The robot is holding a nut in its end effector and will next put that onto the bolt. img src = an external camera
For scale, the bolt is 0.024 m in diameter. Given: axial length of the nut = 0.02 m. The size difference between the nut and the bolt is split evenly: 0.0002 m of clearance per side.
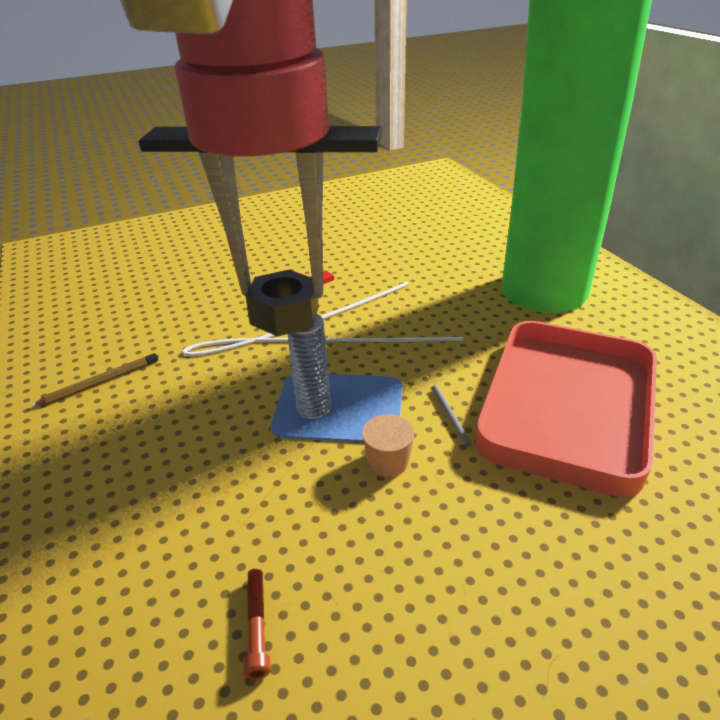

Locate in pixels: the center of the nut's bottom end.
[284, 316]
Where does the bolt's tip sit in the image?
[304, 321]
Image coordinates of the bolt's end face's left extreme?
[287, 323]
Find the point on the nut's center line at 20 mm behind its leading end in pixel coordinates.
[281, 287]
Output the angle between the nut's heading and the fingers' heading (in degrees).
2°
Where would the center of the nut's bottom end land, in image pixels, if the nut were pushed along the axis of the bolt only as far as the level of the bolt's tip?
[285, 320]
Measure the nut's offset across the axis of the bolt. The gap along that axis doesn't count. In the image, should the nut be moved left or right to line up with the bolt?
Right
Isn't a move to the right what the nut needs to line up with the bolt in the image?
Yes
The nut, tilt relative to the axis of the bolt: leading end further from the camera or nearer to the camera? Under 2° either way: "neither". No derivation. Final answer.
neither
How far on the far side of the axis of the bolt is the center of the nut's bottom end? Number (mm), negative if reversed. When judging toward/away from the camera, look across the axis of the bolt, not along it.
3
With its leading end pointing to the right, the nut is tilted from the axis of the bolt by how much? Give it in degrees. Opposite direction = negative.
-1
